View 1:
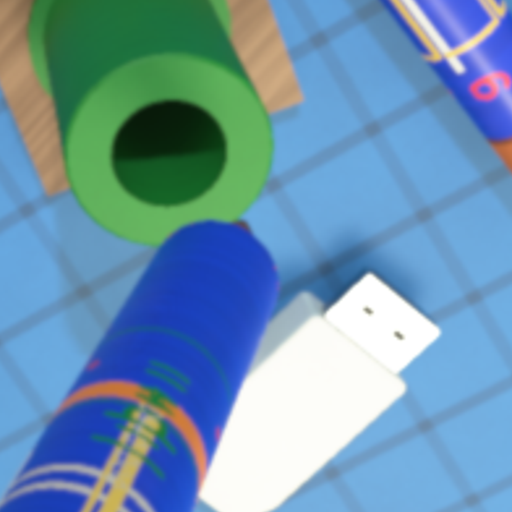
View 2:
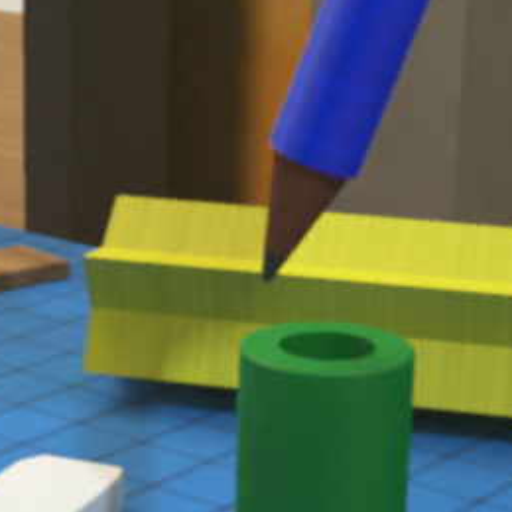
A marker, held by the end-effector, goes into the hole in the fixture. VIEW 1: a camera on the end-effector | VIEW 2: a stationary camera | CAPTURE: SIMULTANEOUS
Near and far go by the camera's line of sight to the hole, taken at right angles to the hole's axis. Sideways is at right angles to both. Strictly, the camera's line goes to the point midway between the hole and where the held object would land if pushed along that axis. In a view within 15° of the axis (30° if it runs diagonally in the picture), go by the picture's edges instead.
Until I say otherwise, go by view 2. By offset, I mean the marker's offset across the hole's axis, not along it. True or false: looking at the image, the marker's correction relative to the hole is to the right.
True

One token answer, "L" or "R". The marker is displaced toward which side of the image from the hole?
L

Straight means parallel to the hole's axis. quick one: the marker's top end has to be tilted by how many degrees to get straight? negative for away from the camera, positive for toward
+2°

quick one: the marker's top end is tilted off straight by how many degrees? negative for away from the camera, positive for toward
-2°

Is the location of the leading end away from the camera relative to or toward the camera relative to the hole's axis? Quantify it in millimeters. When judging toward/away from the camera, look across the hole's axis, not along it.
away, 2.0 mm

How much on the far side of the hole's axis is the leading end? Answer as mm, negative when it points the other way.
2.0

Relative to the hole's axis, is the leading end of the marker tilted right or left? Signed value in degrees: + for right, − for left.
-19

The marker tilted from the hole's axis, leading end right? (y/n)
no
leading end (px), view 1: [242, 225]
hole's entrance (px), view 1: [168, 153]
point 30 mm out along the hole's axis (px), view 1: [209, 275]
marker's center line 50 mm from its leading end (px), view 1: [140, 425]
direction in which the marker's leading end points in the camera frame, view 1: [0.36, -0.28, 0.89]
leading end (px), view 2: [265, 280]
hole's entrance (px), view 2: [327, 345]
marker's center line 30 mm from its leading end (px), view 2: [351, 64]
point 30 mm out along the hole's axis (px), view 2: [336, 117]
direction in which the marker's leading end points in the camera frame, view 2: [-0.36, 0.90, 0.25]
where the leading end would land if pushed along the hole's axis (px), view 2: [263, 338]
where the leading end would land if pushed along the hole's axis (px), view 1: [230, 195]

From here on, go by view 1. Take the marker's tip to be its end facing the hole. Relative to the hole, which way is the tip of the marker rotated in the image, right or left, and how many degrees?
Right, 15 degrees

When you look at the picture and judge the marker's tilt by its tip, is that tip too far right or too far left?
The tip is too far right.
